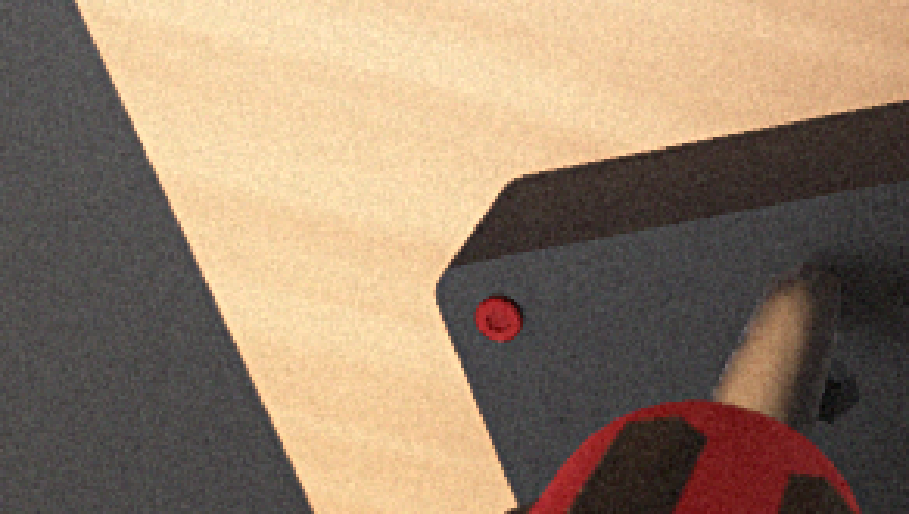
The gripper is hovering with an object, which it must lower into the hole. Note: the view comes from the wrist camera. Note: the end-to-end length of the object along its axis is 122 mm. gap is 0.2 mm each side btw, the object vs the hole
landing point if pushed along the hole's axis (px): (809, 285)
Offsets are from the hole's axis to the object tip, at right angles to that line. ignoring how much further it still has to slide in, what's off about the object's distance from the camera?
it's too close
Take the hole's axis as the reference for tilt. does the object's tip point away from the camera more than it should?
yes
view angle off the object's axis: 12°
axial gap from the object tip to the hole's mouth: 3.2 mm
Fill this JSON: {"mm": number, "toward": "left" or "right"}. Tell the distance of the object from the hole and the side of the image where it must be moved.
{"mm": 3.4, "toward": "right"}
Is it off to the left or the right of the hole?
left
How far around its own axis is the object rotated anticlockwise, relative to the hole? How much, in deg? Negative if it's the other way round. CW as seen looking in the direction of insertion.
-13
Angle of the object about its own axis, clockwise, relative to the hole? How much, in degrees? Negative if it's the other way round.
13
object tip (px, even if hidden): (805, 299)
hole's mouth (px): (821, 387)
